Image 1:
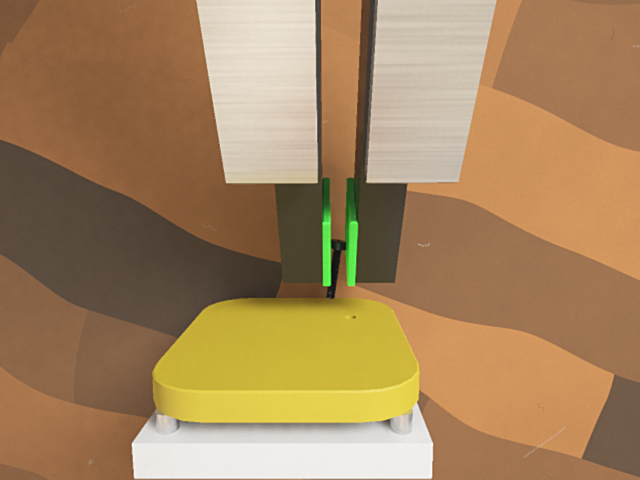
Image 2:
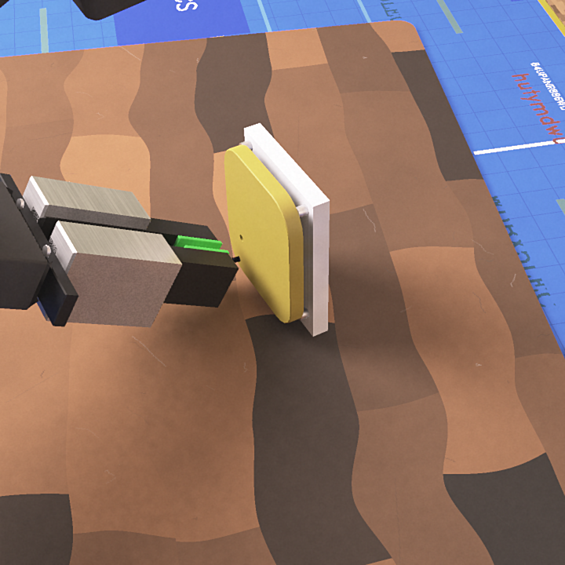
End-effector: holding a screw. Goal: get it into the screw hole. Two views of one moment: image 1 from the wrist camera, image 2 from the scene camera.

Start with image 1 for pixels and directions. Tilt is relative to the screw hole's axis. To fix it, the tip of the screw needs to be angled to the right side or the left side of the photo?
It needs to be angled to the right side.
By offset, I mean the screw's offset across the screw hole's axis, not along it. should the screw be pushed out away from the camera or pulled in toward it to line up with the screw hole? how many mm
pulled in toward the camera, 6.2 mm
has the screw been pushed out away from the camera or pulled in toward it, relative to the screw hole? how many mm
pushed out away from the camera, 6.2 mm
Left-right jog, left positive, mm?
-6.4 mm
